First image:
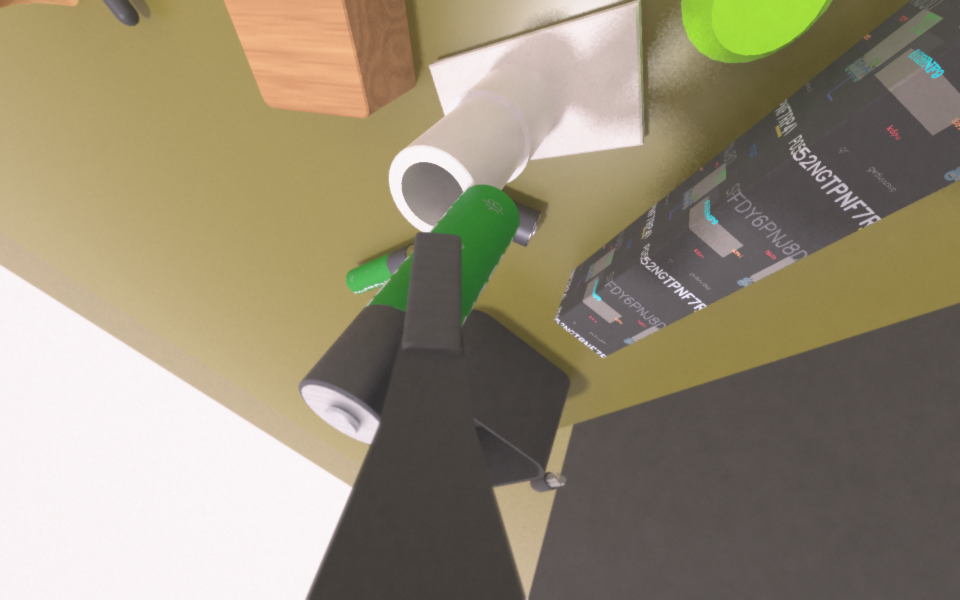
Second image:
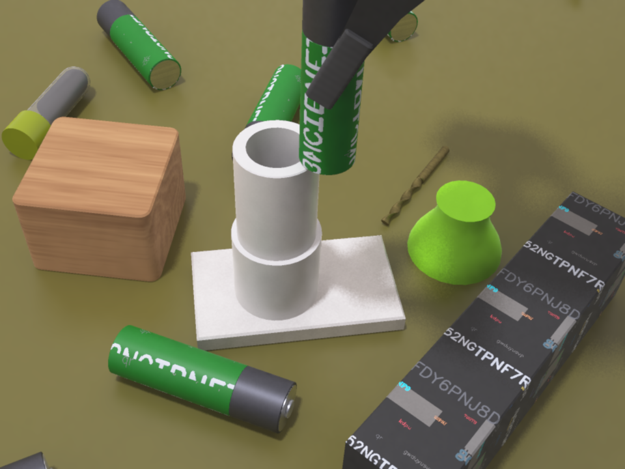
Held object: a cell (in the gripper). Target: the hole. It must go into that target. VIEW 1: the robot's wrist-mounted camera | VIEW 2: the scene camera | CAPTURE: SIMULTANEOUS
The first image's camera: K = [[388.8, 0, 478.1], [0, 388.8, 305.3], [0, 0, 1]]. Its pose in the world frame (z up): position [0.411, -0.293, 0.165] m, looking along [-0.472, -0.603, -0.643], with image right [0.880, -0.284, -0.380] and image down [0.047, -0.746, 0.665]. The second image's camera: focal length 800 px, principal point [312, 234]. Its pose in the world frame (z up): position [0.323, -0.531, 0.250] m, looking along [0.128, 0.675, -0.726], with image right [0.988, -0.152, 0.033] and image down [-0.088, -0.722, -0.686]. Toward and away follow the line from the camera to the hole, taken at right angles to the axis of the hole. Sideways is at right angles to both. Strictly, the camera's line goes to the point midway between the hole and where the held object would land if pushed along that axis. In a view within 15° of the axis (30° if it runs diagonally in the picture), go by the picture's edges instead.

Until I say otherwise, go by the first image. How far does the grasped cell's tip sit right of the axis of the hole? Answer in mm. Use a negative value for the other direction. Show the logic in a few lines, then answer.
Tip at [488, 215], hole at [433, 197]
Gap along the axis ≈ 0.2 mm
Pushed straight in, it lands at [488, 214]
Its miss has a component of 54.3 px right
Scale that way ≈ 3.68 px/mm
Offset = 54.3 / 3.68 = 14.8 mm
=> 14.8

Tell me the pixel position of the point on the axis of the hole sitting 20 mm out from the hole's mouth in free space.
[396, 236]

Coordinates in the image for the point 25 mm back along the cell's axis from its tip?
[449, 270]

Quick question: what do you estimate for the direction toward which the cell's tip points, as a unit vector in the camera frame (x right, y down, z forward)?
[0.38, -0.66, 0.64]

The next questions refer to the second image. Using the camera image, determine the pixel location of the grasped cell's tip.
[327, 156]

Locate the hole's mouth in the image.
[276, 147]

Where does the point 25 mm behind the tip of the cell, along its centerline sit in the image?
[330, 93]

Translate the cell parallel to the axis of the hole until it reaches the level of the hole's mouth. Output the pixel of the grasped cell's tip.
[327, 157]
